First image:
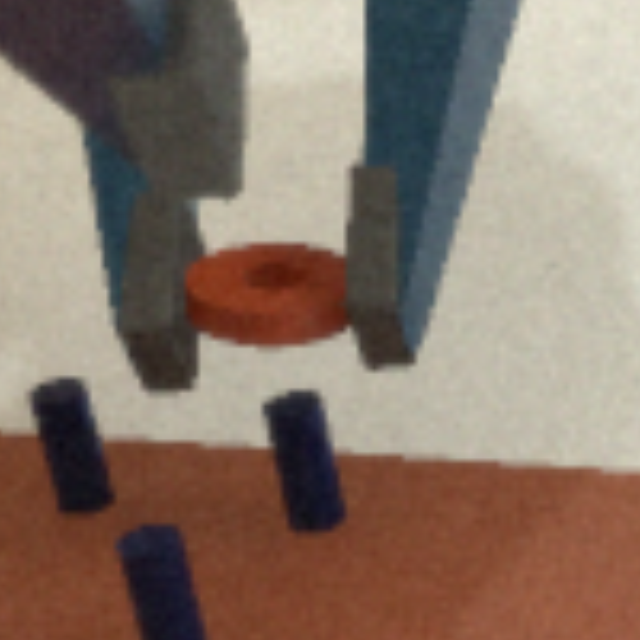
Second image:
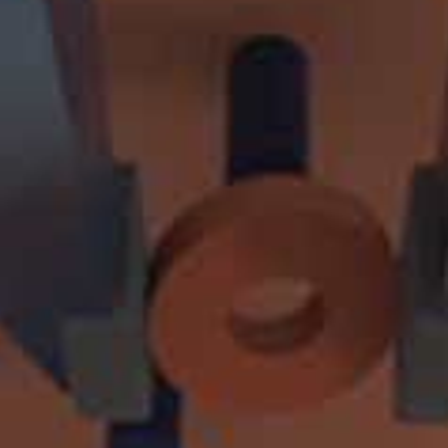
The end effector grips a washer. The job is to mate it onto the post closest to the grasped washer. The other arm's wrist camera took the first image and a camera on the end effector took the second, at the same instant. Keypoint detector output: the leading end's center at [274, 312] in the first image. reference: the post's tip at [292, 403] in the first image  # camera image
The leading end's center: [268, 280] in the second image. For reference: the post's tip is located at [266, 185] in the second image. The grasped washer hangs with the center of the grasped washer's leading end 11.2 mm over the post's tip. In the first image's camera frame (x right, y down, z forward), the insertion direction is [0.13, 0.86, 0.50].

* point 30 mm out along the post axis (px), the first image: [237, 151]
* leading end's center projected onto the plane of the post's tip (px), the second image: [269, 185]
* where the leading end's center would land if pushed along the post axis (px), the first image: [294, 403]
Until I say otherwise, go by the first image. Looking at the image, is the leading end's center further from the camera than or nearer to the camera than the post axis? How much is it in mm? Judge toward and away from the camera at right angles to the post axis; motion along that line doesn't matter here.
0.1 mm nearer
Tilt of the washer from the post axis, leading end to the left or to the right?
left
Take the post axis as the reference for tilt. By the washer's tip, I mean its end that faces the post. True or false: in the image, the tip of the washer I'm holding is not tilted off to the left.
False
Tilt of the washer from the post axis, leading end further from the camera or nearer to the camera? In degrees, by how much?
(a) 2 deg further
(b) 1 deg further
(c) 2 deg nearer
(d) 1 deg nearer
a
